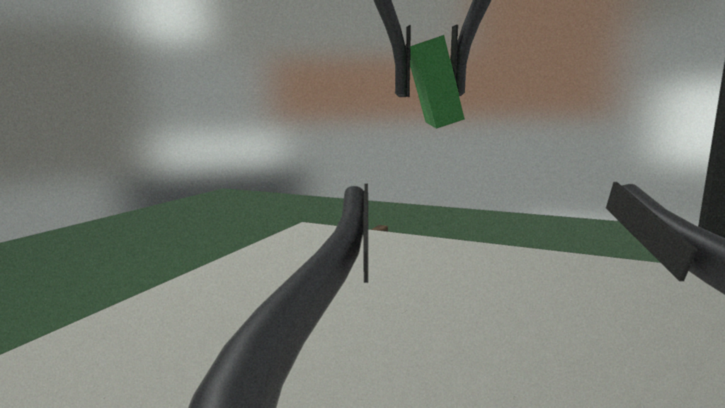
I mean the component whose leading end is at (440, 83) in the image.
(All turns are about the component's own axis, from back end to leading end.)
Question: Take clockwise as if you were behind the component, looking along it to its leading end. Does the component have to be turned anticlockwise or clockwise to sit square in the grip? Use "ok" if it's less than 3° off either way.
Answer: anticlockwise
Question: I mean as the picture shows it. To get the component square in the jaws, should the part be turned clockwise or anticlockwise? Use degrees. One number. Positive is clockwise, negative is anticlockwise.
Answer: +17
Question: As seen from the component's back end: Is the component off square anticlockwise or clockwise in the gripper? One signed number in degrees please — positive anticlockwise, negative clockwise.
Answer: -17
